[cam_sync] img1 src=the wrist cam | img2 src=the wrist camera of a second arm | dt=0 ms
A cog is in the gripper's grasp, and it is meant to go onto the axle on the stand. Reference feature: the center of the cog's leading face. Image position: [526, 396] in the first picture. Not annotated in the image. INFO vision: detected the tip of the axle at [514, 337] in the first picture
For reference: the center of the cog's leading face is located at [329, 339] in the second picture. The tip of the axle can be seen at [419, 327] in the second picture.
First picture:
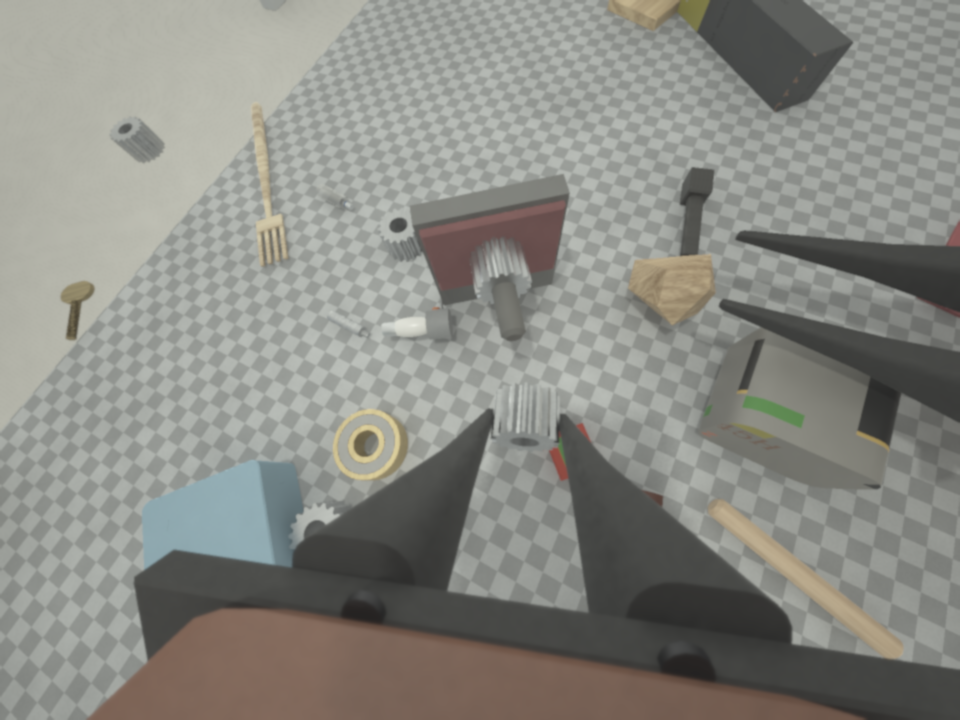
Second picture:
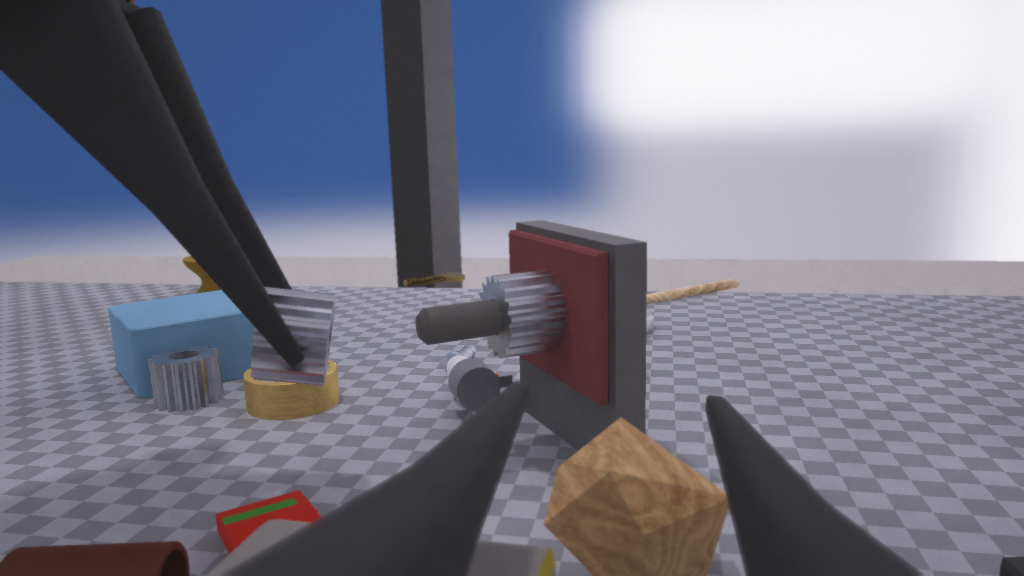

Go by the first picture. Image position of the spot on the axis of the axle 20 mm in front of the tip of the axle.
[523, 381]

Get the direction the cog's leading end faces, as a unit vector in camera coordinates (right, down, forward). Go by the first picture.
[0.12, -0.87, 0.48]

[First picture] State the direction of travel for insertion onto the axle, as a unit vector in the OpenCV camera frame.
[-0.16, -0.93, 0.33]

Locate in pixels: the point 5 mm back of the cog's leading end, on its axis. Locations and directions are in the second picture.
[311, 338]

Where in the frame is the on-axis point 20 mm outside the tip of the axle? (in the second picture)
[352, 336]

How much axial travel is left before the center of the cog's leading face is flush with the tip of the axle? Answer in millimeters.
26.4 mm

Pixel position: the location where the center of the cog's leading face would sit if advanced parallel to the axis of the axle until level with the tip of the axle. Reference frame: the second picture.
[419, 327]

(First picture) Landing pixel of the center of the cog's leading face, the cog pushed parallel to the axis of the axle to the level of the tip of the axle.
[514, 337]

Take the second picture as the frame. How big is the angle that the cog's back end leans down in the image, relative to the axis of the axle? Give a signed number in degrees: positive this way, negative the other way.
-14

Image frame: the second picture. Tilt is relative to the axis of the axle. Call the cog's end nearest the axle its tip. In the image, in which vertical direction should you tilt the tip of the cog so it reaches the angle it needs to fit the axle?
Up

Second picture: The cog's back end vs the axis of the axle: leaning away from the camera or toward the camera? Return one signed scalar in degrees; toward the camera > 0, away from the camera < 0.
-12

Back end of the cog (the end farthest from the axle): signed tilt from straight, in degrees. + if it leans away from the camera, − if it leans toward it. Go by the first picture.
-12°

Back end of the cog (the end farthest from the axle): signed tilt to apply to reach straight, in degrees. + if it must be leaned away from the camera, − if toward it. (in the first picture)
12°
